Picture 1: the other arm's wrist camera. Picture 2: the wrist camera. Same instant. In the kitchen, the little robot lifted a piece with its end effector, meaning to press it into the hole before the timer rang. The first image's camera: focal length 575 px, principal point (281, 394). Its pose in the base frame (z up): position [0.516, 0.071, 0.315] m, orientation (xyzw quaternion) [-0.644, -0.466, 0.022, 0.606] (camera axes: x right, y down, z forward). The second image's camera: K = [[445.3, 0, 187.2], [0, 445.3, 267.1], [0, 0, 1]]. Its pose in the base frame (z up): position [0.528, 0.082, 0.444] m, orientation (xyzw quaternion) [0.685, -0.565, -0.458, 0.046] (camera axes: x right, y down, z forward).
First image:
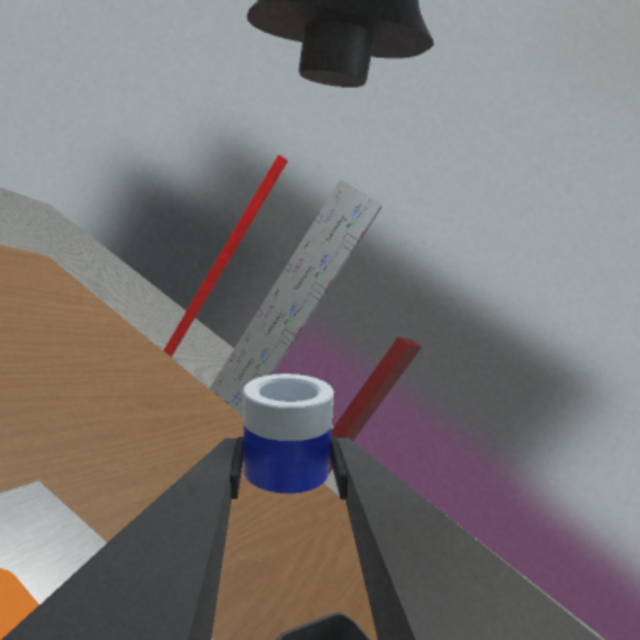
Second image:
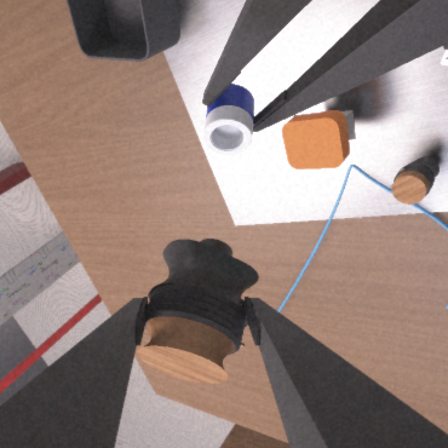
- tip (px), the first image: (332, 79)
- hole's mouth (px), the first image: (288, 389)
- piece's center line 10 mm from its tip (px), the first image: (341, 20)
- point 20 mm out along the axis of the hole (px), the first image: (290, 312)
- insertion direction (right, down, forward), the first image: [-0.02, 0.93, 0.38]
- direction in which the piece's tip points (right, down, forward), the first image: [-0.15, 0.94, 0.31]
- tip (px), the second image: (215, 248)
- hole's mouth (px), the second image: (227, 138)
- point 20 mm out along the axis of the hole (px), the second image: (223, 171)
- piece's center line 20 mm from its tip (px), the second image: (201, 296)
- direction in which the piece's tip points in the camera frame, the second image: [0.26, -0.84, 0.48]
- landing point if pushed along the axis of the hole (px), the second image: (230, 117)
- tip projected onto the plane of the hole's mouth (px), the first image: (315, 406)
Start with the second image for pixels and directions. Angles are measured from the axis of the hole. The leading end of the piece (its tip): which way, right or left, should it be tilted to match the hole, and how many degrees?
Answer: Left, 8°
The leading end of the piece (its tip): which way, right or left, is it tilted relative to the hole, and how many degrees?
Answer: Right, 8°
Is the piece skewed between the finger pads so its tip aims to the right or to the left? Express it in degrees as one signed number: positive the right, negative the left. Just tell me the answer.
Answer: 15
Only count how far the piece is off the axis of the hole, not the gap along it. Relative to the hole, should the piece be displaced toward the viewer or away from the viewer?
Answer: Away from the viewer
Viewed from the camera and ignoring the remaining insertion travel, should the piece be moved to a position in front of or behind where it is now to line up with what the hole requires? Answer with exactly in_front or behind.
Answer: behind
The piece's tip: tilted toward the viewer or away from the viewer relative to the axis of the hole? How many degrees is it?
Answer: 1° away
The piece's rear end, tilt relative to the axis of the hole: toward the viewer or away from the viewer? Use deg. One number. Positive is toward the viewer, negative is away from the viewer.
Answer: 1
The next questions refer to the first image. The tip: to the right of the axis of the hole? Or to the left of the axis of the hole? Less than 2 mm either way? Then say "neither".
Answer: right
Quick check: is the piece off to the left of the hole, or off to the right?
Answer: It's off to the right.
